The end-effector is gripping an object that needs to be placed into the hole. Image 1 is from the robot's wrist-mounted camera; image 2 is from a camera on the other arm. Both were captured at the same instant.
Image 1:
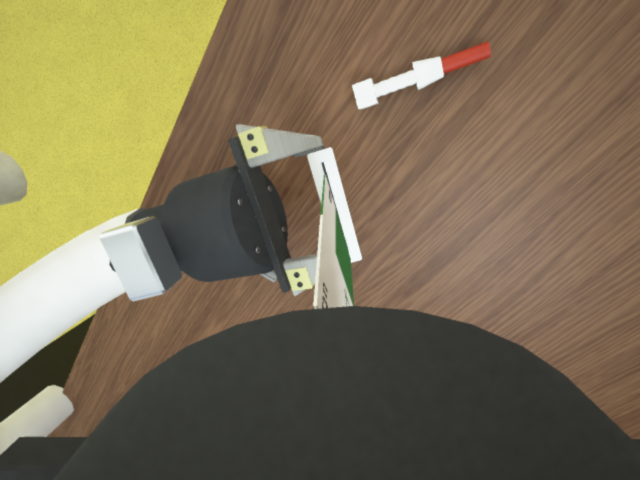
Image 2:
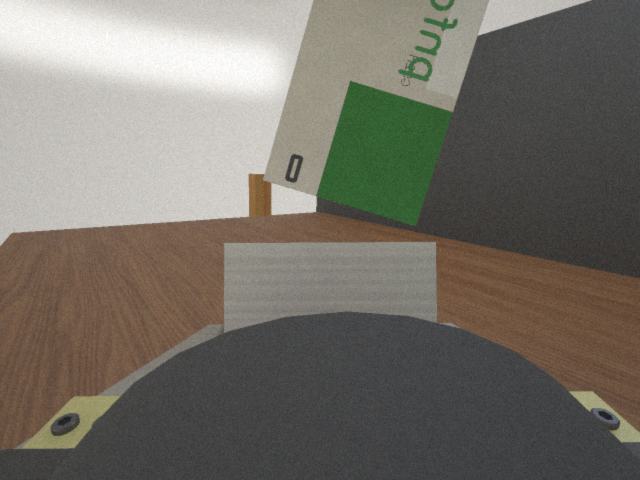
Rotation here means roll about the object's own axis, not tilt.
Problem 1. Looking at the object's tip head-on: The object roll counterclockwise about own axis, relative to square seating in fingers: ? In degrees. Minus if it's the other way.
-15

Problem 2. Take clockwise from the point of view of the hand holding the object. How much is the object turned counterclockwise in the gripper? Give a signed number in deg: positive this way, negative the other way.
15
